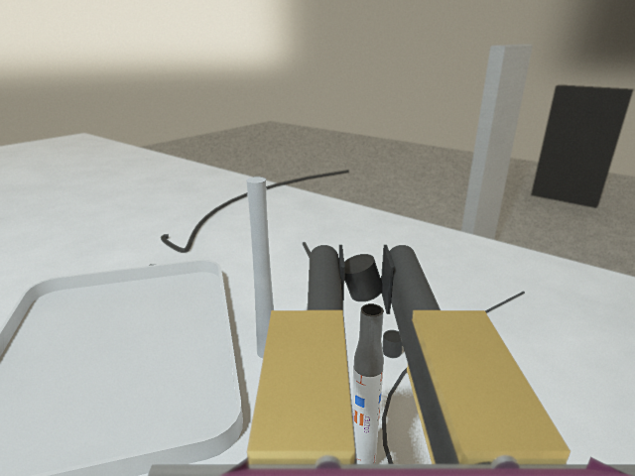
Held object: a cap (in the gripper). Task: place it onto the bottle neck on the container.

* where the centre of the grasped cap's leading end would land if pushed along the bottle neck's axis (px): (365, 314)

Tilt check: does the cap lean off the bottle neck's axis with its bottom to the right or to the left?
right
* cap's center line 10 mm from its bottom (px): (360, 273)
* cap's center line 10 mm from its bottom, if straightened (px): (368, 272)
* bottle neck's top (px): (372, 309)

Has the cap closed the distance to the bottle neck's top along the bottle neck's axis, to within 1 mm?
no
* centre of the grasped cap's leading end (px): (367, 291)

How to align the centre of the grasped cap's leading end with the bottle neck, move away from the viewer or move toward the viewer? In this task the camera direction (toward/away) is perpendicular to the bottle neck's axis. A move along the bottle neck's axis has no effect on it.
away
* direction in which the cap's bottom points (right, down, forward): [0.32, 0.85, 0.42]
